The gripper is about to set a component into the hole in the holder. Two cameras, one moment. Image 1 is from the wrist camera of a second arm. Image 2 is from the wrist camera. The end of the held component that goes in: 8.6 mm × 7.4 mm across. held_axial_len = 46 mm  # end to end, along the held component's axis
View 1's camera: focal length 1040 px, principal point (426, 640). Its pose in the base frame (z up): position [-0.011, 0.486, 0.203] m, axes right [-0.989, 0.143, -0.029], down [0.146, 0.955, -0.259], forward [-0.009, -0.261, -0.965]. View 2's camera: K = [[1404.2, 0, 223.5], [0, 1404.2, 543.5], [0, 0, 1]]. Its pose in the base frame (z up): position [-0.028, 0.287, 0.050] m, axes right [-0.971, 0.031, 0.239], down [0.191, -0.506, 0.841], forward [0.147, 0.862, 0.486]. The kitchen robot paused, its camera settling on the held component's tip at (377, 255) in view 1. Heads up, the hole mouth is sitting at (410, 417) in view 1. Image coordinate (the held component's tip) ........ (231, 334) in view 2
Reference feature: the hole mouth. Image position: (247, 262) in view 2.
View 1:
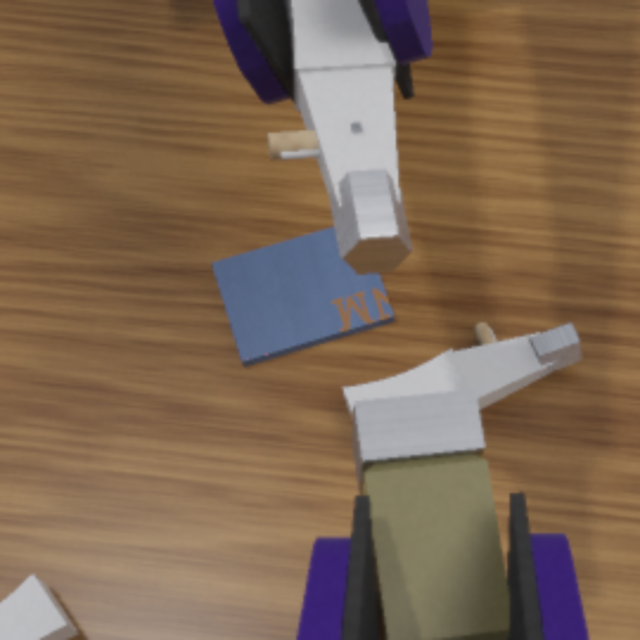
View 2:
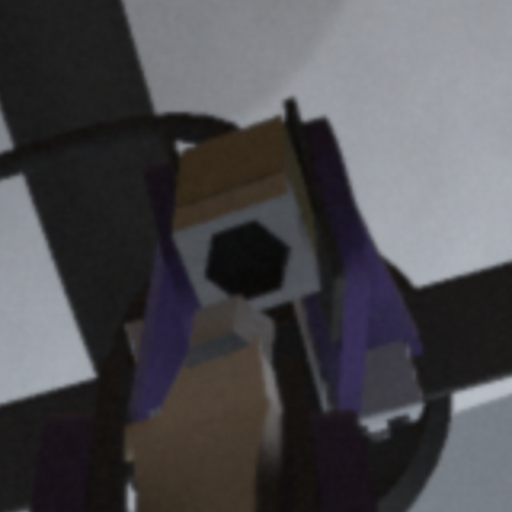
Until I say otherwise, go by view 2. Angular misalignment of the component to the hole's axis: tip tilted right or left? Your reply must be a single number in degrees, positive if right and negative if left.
2.7

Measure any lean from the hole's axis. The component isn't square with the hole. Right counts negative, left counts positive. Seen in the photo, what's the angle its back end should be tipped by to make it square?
-2.7°
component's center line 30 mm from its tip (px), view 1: (335, 42)

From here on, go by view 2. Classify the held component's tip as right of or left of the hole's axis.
left

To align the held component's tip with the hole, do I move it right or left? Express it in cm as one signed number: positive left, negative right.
-0.2
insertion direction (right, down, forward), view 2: [0.01, -0.57, 0.82]
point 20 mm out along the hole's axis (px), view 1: (385, 252)
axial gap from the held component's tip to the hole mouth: 2.1 cm
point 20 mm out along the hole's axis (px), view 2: (247, 347)
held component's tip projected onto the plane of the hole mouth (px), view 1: (402, 426)

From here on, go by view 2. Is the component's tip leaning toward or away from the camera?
It's leaning away from the camera.

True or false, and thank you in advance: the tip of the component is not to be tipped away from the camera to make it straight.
True
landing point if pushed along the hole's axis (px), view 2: (233, 245)
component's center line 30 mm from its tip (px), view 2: (210, 496)

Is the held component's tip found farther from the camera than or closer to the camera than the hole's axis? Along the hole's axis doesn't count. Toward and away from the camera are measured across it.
closer

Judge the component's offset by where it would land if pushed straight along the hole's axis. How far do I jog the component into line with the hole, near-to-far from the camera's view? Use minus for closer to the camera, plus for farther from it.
+2 mm
